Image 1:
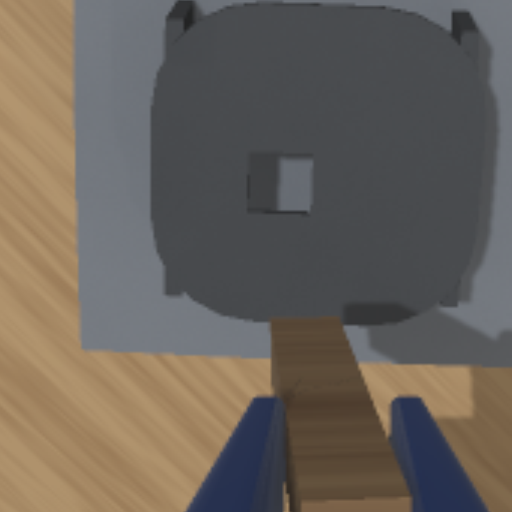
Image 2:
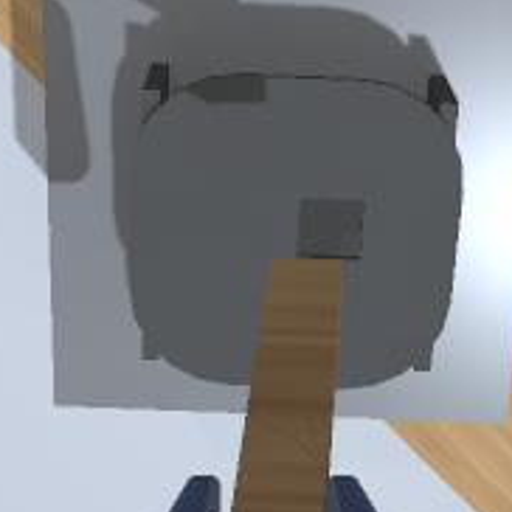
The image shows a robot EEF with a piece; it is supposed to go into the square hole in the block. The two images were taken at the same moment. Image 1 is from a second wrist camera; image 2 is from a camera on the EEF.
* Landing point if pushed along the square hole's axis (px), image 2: (300, 177)
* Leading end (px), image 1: (304, 350)
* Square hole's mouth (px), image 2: (330, 229)
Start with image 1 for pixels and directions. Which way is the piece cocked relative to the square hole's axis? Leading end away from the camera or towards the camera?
Away
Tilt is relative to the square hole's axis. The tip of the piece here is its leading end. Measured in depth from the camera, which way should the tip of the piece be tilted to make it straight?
Toward the camera
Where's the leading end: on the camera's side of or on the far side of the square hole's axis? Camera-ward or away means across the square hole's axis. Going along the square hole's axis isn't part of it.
Far side
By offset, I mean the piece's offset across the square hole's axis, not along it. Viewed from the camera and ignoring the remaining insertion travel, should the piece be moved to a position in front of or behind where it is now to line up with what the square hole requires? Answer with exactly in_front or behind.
in_front
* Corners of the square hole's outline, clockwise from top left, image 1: (248, 151), (312, 154), (310, 214), (246, 212)
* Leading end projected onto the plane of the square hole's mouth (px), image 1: (310, 235)
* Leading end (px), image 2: (306, 287)
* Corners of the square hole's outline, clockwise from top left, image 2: (299, 197), (364, 200), (359, 260), (296, 257)
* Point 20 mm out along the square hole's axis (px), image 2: (335, 276)
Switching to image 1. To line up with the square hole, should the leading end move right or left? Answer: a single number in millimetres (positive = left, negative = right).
5.9
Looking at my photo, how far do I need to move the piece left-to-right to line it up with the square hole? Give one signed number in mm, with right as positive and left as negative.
-5.9 mm
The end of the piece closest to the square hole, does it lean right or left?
It leans left.
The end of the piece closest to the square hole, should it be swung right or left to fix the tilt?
It should be swung right.
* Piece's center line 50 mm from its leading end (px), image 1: (336, 471)
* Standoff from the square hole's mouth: 45.0 mm
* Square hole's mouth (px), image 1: (279, 183)
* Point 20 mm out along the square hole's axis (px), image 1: (274, 224)
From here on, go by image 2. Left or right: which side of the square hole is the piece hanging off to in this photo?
left
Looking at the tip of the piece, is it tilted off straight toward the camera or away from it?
Toward
